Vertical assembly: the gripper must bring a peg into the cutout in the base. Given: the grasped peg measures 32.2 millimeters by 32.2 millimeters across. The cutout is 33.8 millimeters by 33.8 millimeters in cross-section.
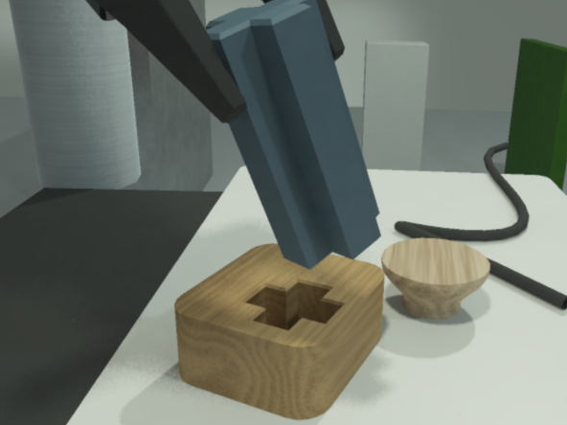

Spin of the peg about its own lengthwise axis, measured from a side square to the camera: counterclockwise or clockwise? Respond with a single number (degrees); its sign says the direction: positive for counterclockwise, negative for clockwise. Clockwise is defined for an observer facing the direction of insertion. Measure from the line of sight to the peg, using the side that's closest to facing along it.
32

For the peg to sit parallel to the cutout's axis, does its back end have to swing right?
yes

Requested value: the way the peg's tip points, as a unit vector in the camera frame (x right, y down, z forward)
[0.26, 0.84, 0.48]

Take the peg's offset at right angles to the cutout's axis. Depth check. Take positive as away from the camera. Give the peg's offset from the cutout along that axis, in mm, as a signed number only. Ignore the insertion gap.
-21.1

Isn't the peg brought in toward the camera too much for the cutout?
Yes

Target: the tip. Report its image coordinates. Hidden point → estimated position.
[333, 238]

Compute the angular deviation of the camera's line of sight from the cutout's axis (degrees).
61

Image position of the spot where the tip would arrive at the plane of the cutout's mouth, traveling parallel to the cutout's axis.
[331, 332]

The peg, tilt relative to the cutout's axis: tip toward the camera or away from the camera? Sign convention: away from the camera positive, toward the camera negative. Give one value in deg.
9

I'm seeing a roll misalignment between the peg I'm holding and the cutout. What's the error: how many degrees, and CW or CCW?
23° CW

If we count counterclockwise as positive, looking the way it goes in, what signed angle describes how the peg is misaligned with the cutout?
-23°

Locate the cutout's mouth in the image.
[293, 302]

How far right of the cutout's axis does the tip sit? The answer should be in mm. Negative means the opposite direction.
13.9

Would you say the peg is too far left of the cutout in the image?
No

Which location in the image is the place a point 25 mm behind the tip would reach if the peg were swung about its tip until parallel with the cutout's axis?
[335, 164]

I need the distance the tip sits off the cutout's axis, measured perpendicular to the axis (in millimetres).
25.3
